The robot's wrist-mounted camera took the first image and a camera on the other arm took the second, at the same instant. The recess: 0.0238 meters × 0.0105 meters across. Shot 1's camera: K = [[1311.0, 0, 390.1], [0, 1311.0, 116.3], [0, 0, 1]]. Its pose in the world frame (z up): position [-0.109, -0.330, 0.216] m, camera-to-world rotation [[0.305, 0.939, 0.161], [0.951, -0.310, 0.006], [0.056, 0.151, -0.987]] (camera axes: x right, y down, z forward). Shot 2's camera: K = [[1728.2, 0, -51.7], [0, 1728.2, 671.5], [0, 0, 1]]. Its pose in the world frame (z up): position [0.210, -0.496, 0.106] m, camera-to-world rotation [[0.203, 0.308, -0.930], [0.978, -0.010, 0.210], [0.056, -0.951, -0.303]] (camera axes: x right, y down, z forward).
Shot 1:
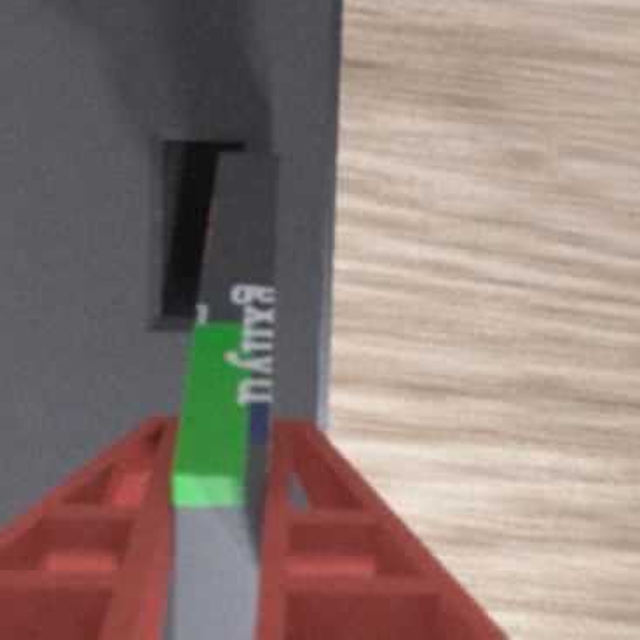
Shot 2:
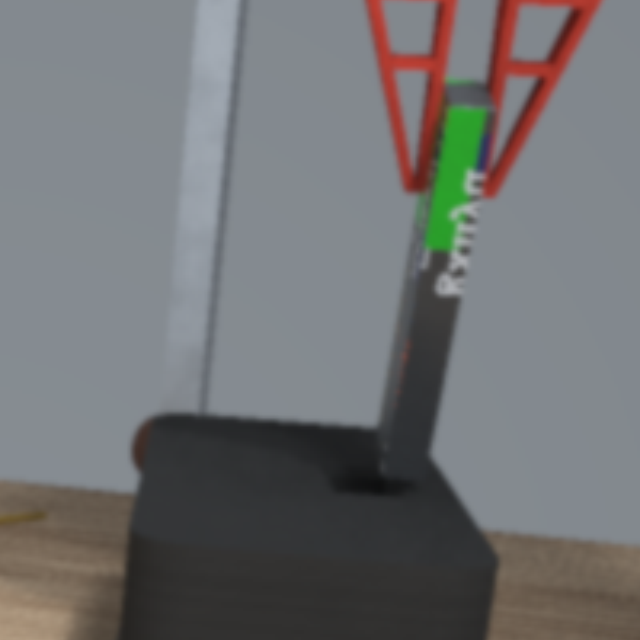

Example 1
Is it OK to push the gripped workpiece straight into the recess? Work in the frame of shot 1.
No. Swing the gripped workpiece's rear end 13° up in the image, pivoting on its tip. Shift the gripped workpiece 6 mm left and 2 mm down in the image. Then guide it straight in.

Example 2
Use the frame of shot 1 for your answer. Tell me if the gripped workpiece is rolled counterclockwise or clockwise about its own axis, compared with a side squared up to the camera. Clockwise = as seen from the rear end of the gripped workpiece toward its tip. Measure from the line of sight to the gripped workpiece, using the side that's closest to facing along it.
Counterclockwise
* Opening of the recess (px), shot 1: [201, 232]
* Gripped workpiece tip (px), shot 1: [248, 227]
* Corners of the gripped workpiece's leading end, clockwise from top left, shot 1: [219, 151], [279, 153], [274, 299], [217, 297]
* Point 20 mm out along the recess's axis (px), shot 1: [186, 274]
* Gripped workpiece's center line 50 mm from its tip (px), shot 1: [227, 472]
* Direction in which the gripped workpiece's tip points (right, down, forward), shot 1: [-0.06, -0.37, 0.93]
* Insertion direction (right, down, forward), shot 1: [-0.06, -0.15, 0.99]
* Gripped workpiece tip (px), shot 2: [399, 457]
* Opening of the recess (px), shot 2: [362, 480]
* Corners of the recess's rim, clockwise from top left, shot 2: [328, 466], [386, 470], [399, 495], [337, 490]
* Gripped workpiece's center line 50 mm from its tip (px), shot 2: [451, 179]
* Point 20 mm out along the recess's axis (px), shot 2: [377, 368]
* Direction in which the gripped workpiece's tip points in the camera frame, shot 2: [-0.04, 0.86, 0.51]
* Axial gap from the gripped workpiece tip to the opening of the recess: 4 mm
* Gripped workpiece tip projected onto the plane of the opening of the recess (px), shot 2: [396, 481]
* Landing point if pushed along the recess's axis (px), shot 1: [249, 219]

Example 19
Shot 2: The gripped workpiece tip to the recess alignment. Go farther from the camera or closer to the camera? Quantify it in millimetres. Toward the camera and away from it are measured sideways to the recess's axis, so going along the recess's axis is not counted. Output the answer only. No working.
Closer, 3 mm

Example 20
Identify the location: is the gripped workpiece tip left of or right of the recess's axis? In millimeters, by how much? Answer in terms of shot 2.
Right, 6 mm
